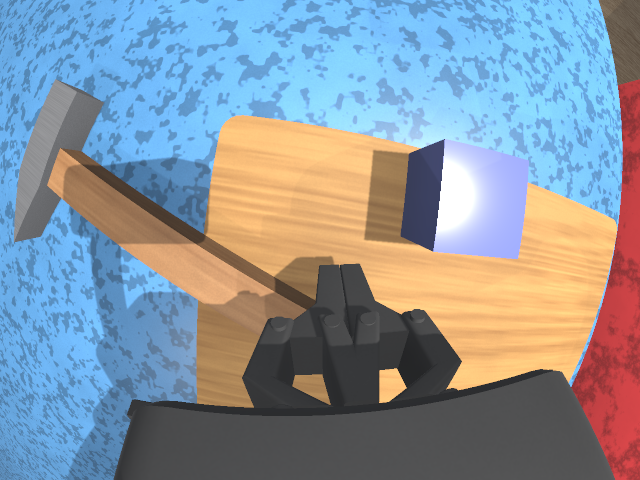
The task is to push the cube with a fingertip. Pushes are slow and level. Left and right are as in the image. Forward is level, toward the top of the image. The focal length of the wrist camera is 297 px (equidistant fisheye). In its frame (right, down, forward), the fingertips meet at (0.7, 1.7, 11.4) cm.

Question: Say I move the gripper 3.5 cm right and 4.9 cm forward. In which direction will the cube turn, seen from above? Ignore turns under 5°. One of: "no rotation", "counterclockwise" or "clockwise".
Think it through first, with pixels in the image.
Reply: The push goes from (339, 284) to (427, 159).
In the image, it goes mostly up.
The center of mass is at (461, 201).
The push's line passes left of the center of mass.
Pushing up, left of the center of mass, turns it clockwise.
Answer: clockwise

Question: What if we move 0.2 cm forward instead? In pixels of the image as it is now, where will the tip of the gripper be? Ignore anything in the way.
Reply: (339, 280)

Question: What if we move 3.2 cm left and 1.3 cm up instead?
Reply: (250, 295)

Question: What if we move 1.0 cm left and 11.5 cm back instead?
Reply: (316, 473)

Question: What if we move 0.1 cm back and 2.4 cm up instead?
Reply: (346, 310)
